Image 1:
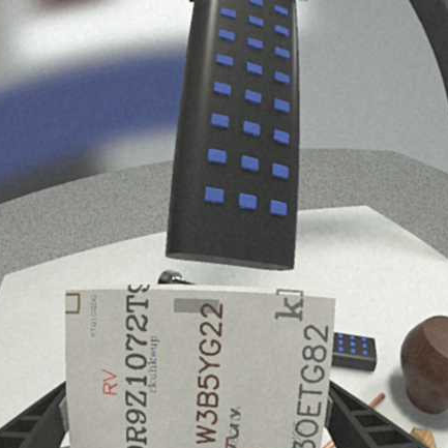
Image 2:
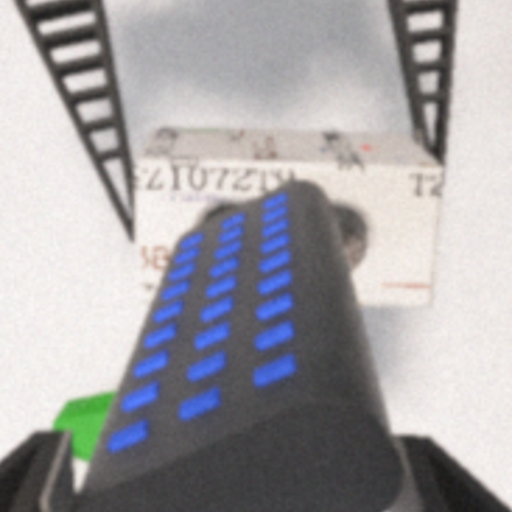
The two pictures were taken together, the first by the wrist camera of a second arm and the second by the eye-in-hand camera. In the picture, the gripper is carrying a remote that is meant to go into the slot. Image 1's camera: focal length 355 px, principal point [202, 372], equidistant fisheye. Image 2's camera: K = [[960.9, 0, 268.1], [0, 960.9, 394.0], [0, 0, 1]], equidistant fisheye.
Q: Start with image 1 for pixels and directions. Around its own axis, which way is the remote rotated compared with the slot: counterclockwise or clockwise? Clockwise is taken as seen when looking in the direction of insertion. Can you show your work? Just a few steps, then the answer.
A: Across its tip, its midline runs from [166, 255] to [288, 270]
Matched to the slot, that would run from [167, 259] to [297, 268]
So it's rolled about 27° counterclockwise
Final answer: Counterclockwise
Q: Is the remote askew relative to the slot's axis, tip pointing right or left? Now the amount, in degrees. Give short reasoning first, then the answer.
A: Tip at [231, 262]
50 mm back along its center line: [241, 116]
If it were straight, that would be at [235, 116]
The difference has a component of 5.4 px right
At about 3.12 px/mm, that's 5.4 / 3.12 = 1.7 mm
Its tail end leans asin(1.7 / 50) = 2° that way, so its tip points left
Final answer: 2 deg left
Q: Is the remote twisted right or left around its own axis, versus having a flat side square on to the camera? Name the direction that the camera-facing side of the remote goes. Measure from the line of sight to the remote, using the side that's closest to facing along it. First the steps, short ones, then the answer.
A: Across its tip, its midline runs from [166, 255] to [288, 270]
Square to the camera, that would run from [165, 258] to [296, 268]
So it's rolled about 22° right
Final answer: Right
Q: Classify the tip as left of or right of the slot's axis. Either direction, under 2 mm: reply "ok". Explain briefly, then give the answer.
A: Tip at [231, 262], slot at [207, 289]
Gap along the axis ≈ 8.2 mm
Pushed straight in, it lands at [230, 289]
Its miss has a component of 23.2 px right
Scale that way ≈ 3.29 px/mm
Offset = 23.2 / 3.29 = 7.1 mm
Final answer: Right
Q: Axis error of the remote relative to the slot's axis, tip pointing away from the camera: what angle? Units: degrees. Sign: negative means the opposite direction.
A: +1
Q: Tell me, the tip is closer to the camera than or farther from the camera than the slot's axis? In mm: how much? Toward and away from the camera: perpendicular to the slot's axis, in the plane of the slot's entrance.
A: 4.2 mm closer
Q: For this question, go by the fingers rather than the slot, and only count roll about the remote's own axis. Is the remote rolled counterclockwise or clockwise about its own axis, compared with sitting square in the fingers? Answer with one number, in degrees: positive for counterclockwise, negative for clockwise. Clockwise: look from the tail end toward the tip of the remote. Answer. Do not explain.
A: +27
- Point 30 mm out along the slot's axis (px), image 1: [210, 196]
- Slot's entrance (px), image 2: [284, 242]
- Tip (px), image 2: [253, 237]
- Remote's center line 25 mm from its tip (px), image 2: [250, 266]
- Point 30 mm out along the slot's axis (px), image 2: [290, 278]
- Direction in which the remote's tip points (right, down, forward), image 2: [0.01, -0.40, 0.92]
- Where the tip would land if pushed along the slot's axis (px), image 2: [253, 228]
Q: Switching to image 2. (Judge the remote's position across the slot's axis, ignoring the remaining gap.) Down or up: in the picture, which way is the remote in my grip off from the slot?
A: up
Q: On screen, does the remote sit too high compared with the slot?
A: Yes
